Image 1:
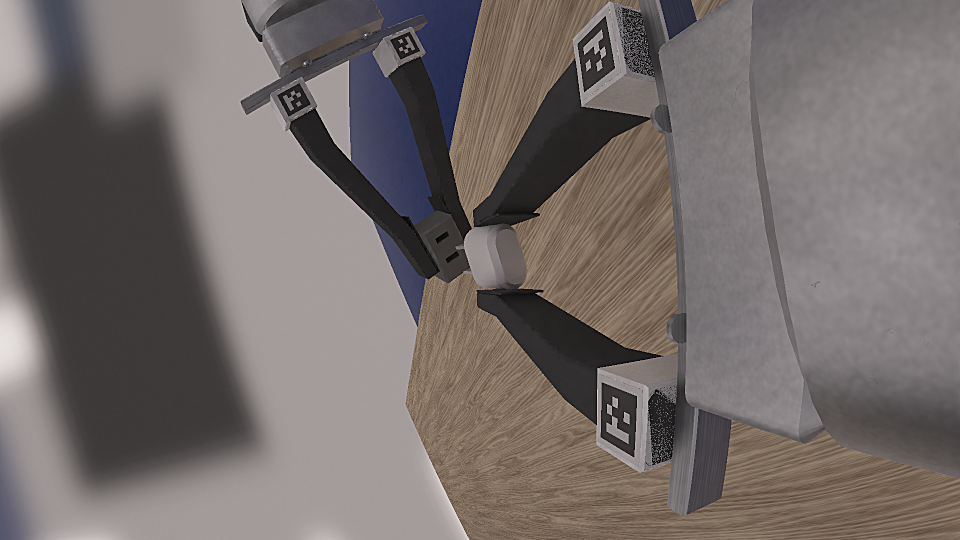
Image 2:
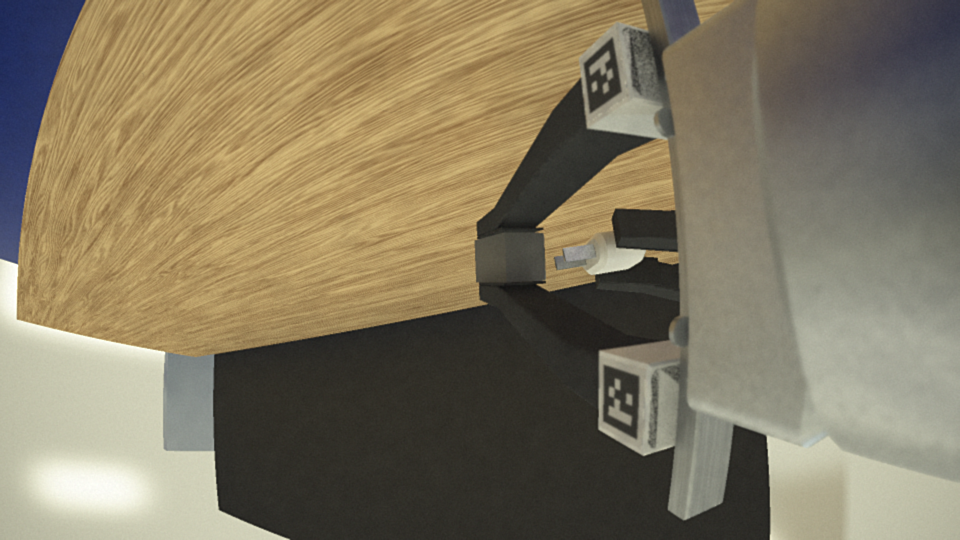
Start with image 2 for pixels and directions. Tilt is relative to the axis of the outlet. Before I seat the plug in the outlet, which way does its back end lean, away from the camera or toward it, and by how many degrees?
Toward the camera, by 12 degrees.
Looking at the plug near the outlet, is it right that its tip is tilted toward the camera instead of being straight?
No
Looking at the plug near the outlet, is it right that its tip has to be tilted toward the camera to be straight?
Yes
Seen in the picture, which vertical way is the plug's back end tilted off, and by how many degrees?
Up, 7°
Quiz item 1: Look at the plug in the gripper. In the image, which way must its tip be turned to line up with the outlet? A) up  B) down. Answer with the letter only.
A
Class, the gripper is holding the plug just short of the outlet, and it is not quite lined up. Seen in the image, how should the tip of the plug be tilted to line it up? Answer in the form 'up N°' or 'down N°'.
up 7°
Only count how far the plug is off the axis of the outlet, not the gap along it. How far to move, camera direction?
2.5 mm toward the camera.
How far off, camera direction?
2.5 mm too far from the camera.
